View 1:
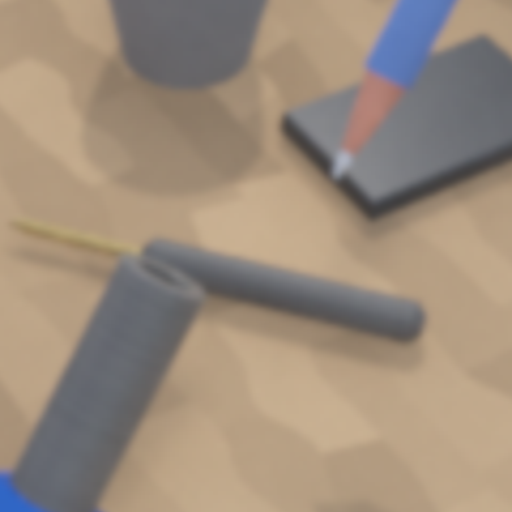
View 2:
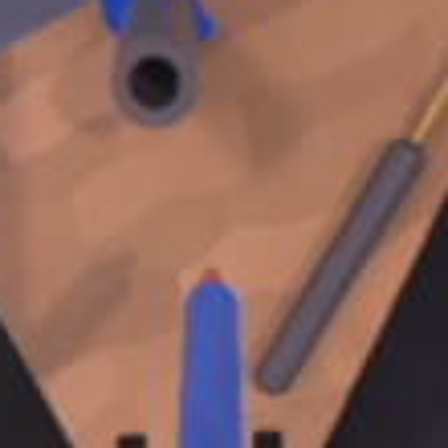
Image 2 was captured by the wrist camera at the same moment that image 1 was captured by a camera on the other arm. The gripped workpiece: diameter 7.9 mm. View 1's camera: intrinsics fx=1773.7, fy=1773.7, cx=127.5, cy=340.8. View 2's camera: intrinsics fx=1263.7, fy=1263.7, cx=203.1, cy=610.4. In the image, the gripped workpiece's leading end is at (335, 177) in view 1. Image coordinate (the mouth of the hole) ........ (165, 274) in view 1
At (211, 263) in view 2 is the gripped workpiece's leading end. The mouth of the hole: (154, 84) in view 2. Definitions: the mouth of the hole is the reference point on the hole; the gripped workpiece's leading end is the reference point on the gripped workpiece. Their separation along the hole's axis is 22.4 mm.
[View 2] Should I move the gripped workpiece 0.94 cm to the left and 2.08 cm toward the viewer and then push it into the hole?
Yes. It's already straight, so go ahead.
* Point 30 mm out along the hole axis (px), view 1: (259, 91)
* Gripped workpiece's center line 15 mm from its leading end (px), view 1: (381, 88)
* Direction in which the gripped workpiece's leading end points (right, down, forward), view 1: [-0.43, 0.86, 0.26]
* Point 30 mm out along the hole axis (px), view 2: (149, 143)
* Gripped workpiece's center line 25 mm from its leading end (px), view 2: (210, 330)
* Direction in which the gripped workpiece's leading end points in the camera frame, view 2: [0.01, -0.60, 0.80]
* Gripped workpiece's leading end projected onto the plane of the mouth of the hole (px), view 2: (209, 211)
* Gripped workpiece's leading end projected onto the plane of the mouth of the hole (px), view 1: (267, 304)
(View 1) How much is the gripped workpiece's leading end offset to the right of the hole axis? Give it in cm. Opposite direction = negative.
1.58
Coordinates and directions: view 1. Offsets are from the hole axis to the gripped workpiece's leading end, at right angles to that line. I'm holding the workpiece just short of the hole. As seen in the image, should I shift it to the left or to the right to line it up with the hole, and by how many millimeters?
To the left, 15.8 mm
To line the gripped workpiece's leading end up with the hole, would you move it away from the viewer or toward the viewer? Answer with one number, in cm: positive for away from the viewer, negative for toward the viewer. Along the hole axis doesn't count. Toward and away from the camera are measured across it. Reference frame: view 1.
-1.66
